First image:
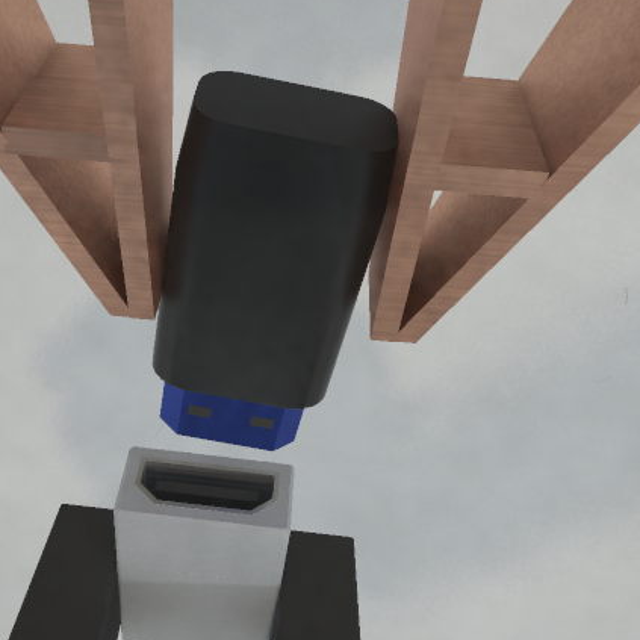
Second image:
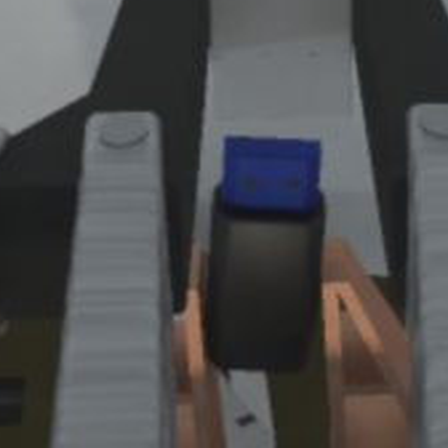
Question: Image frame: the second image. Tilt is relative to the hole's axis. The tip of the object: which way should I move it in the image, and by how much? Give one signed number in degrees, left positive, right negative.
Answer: 5.3°

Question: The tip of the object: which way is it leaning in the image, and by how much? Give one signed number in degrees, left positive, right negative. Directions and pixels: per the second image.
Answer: -5.3°

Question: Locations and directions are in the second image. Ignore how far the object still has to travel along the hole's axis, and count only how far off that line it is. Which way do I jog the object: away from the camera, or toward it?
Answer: toward

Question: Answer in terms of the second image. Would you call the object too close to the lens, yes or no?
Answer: No

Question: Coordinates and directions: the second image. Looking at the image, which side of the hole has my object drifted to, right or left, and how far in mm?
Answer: Left, 1.6 mm

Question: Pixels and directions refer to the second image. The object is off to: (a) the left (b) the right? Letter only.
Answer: a
